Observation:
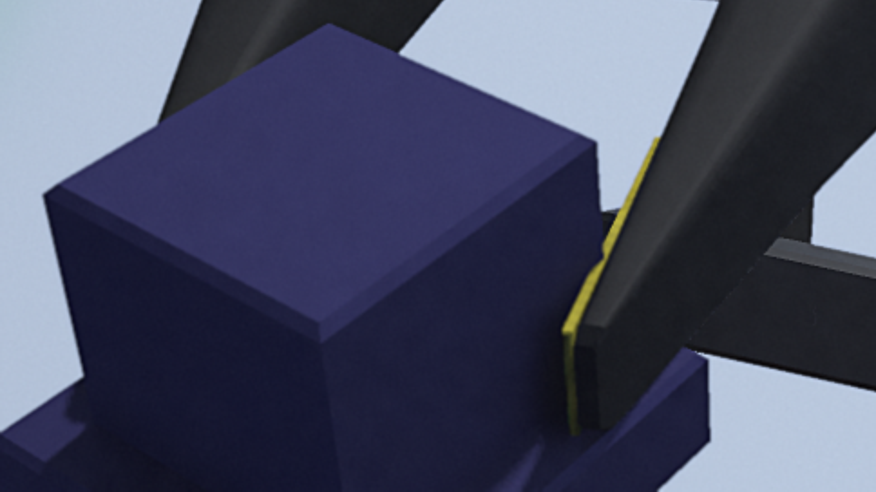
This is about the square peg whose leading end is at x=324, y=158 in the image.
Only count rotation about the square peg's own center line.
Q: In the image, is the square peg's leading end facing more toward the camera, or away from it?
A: Toward

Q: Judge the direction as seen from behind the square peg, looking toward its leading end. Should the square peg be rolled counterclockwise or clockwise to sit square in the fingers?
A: Clockwise
